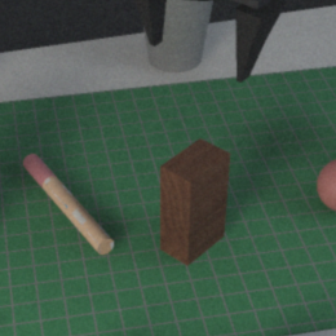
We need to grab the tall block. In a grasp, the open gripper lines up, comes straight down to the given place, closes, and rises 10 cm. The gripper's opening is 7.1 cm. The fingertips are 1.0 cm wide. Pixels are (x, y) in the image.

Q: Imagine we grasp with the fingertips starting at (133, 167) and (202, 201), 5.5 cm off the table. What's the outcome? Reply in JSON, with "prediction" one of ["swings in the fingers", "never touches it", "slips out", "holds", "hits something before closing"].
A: {"prediction": "hits something before closing"}
